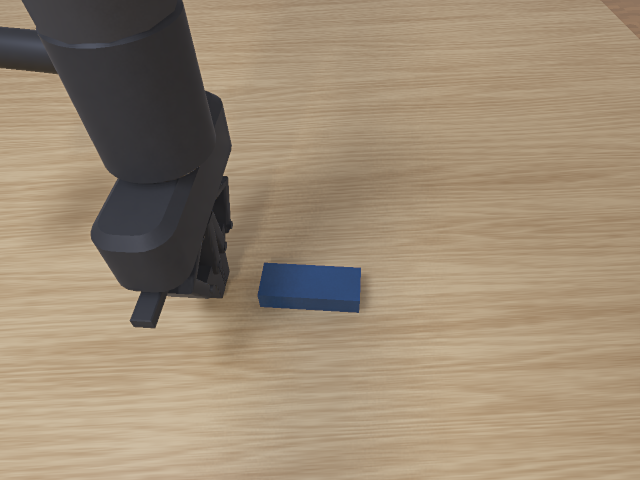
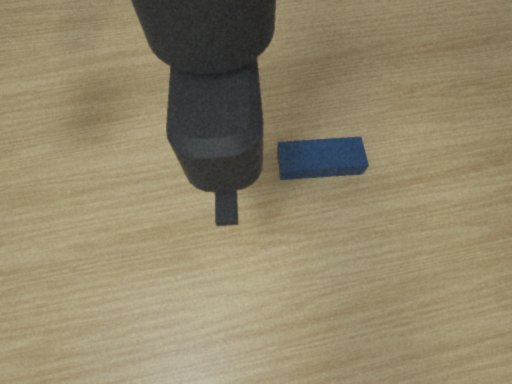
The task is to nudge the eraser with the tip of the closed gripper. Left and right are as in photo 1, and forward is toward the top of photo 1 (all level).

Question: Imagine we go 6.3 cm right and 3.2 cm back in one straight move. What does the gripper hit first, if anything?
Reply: The eraser
